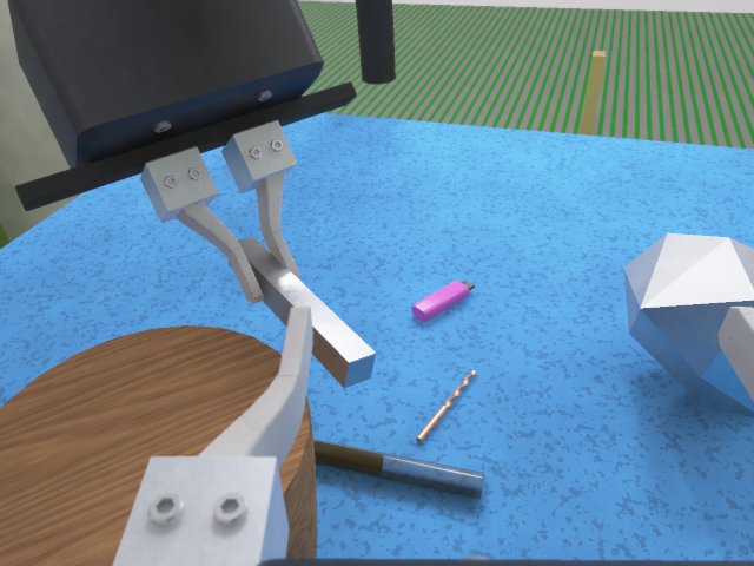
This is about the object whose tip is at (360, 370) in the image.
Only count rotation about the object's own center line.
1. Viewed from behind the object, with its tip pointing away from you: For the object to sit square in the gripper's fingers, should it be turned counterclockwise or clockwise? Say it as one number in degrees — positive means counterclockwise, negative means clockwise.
-14

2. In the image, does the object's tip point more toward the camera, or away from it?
Toward

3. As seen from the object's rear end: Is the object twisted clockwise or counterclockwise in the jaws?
Counterclockwise
